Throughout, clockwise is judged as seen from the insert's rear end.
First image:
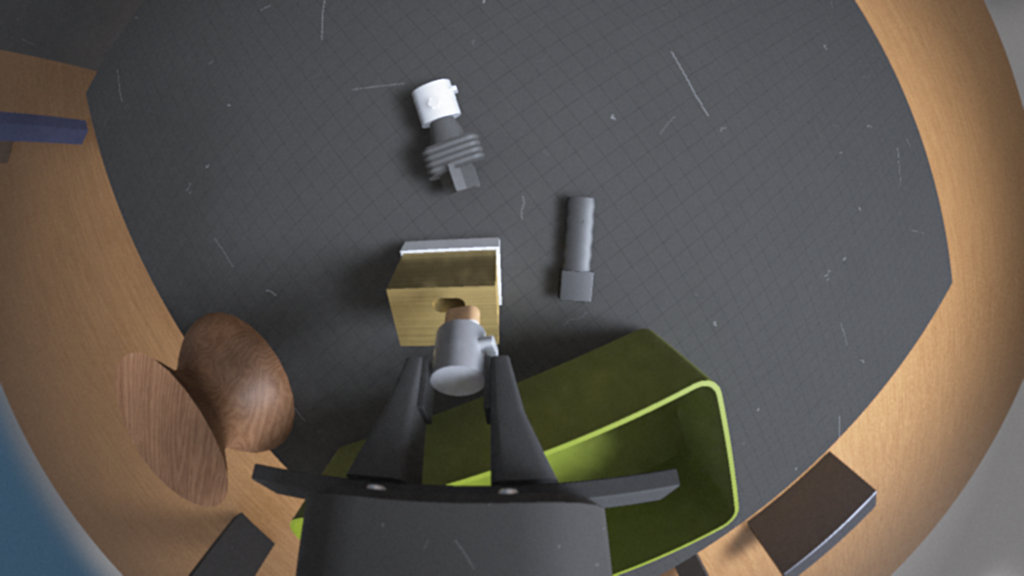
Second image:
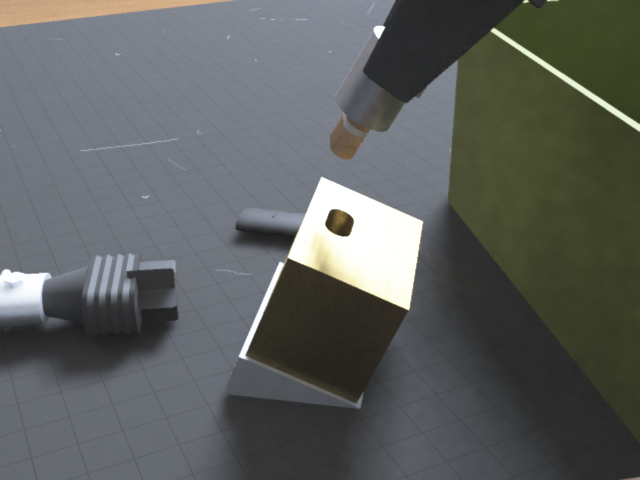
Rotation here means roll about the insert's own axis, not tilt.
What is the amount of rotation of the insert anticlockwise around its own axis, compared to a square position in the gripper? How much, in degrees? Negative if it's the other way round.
10
